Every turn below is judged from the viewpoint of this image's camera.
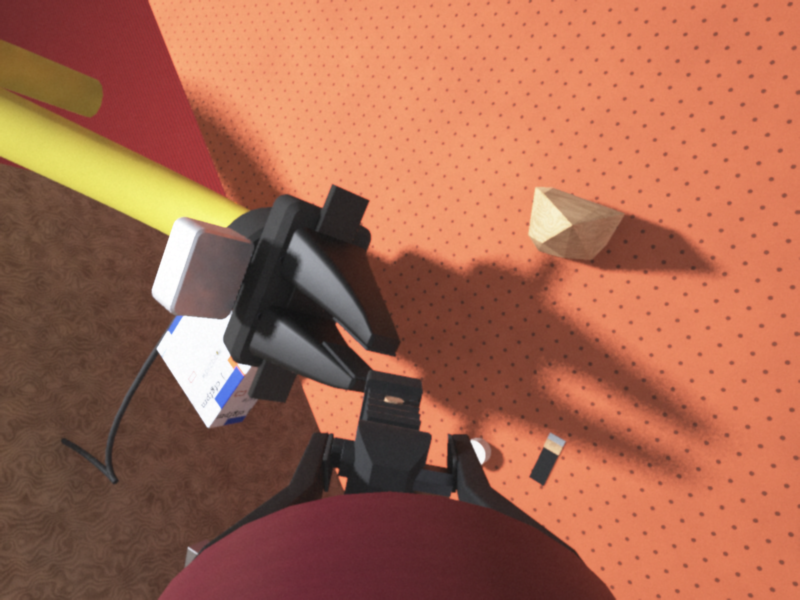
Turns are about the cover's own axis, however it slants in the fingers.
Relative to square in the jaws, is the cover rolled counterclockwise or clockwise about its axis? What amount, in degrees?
11 degrees clockwise
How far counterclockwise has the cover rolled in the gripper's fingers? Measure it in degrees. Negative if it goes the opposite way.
-11
